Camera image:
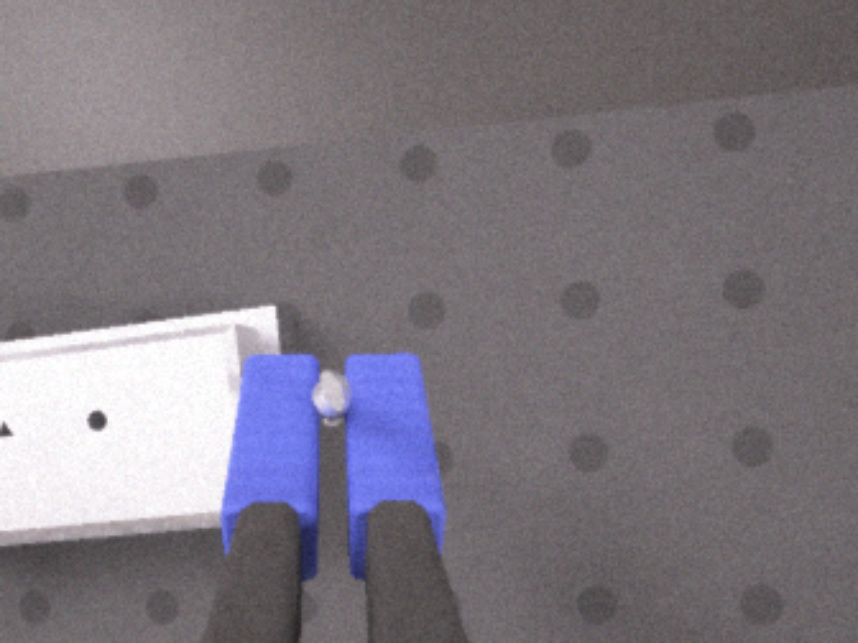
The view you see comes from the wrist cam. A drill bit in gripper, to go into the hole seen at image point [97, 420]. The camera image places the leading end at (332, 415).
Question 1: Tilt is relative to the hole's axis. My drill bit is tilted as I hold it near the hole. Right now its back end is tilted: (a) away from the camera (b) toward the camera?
b
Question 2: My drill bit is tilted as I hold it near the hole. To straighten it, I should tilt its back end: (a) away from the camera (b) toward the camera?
a
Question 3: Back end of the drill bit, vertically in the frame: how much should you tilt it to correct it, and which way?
3.3°, down
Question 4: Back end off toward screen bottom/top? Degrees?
Toward screen top, 3.3°
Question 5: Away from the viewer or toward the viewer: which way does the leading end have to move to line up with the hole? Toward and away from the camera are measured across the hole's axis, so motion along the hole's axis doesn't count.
away
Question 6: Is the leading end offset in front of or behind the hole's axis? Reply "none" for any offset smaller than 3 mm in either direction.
in front
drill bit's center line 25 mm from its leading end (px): (332, 409)
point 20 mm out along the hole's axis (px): (29, 429)
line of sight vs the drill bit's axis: 1.9°
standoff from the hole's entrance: 1.5 mm
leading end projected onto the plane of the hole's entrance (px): (334, 415)
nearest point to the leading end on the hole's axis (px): (92, 421)
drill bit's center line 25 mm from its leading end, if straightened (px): (298, 427)
